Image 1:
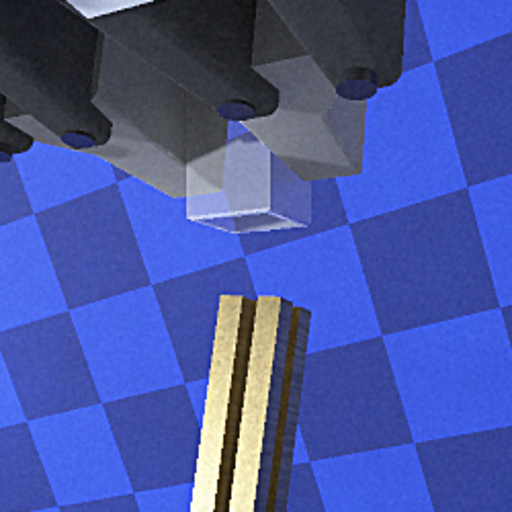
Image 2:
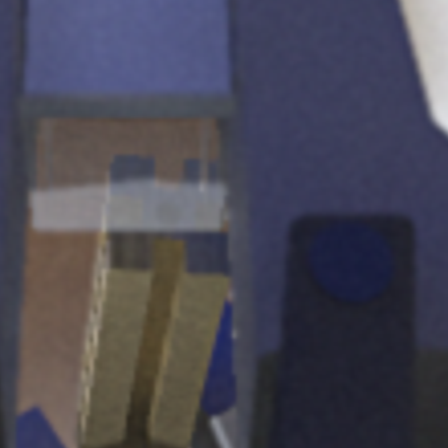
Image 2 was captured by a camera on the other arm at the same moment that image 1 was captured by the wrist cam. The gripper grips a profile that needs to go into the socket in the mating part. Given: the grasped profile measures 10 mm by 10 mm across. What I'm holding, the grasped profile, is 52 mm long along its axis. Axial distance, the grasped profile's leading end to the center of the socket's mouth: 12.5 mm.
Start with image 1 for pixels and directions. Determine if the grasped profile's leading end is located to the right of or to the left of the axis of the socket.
Right
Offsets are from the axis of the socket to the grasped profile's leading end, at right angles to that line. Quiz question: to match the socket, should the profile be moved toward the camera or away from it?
Away from it
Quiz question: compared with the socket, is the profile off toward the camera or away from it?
Toward it
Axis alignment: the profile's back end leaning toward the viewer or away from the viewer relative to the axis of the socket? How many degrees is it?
5.0 deg toward
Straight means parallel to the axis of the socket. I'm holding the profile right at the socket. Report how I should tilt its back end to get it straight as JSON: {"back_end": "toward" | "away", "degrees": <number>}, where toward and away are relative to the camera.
{"back_end": "away", "degrees": 5.0}
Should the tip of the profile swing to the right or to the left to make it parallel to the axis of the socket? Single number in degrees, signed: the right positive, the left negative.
-7.5
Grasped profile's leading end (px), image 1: [266, 303]
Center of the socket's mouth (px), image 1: [250, 223]
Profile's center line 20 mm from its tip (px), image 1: [248, 437]
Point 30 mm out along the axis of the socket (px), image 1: [249, 421]
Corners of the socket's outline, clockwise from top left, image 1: [197, 220], [266, 212], [300, 225], [235, 232]
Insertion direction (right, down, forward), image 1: [0.00, -1.00, 0.02]
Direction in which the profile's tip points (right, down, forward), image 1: [0.13, -0.99, 0.10]
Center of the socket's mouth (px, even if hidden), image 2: [127, 140]
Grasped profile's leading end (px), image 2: [169, 213]
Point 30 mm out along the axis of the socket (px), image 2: [127, 268]
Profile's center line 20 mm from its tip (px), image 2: [149, 321]
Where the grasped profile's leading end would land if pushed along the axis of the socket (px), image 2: [172, 156]
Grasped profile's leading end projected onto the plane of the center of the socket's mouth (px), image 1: [266, 219]
